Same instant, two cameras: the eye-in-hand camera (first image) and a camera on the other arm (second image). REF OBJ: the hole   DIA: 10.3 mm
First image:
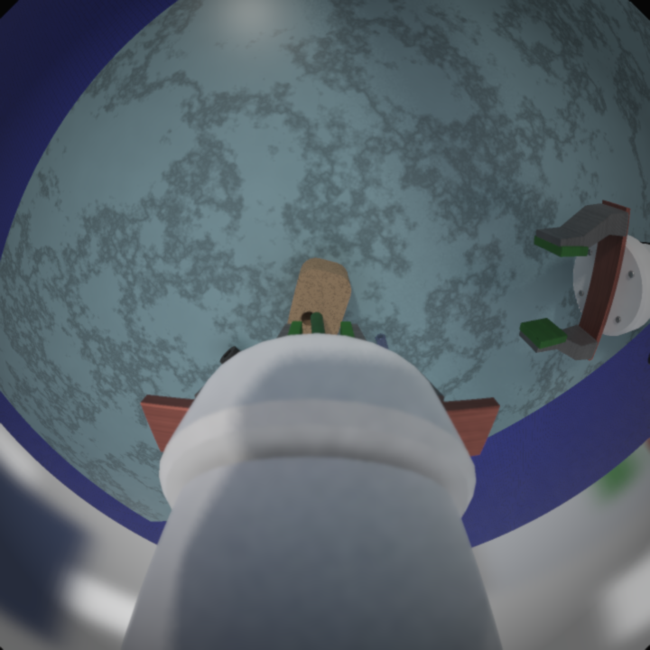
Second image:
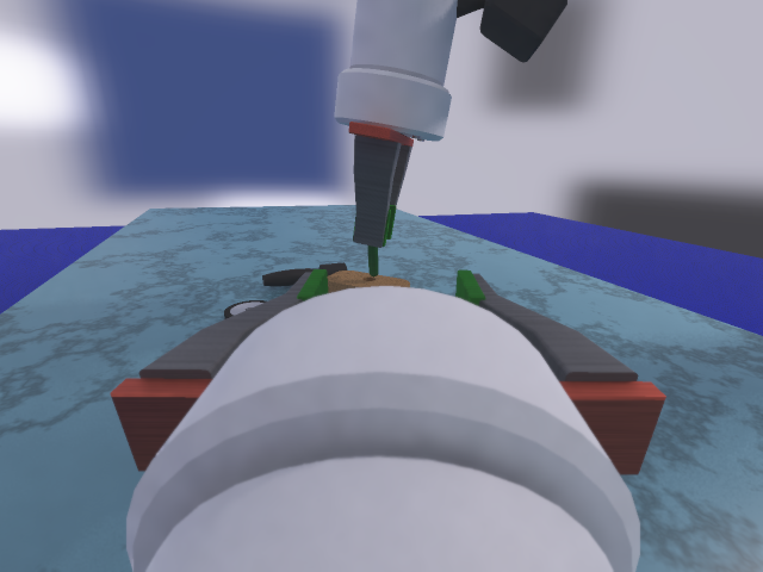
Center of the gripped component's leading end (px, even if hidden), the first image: (316,315)
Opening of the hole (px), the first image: (308,319)
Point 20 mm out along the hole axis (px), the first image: (307,335)
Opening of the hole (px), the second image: (369,278)
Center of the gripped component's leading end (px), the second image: (374,276)
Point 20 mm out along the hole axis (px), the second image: (369,254)
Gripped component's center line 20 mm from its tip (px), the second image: (372,252)
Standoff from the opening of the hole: 4 mm
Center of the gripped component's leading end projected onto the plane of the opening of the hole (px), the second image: (373,281)
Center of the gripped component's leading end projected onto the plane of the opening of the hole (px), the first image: (316,312)
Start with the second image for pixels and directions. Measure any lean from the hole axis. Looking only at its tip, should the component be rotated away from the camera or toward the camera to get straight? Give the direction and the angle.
Toward the camera, 4°
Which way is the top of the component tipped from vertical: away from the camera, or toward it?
toward
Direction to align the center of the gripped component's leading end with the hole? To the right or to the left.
Left
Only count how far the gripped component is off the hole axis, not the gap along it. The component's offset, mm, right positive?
4 mm
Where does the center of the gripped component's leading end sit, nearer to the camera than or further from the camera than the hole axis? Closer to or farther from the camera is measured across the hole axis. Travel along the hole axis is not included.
Nearer
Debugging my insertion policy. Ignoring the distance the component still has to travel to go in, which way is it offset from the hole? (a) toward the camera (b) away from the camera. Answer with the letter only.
a
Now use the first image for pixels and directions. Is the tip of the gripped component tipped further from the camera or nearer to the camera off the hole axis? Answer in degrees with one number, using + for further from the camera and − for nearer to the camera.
-2
